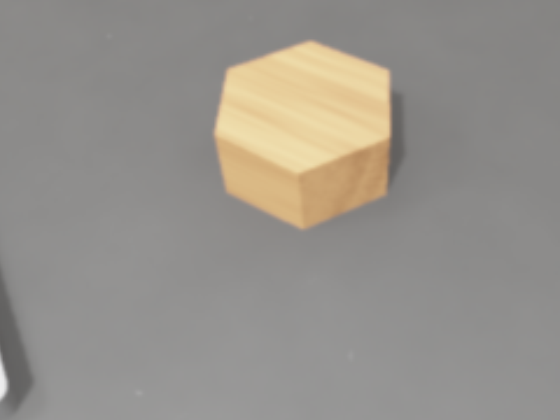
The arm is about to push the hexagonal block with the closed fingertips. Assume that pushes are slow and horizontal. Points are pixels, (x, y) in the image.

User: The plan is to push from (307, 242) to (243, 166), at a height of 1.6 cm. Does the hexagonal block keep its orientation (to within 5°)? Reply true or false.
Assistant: false
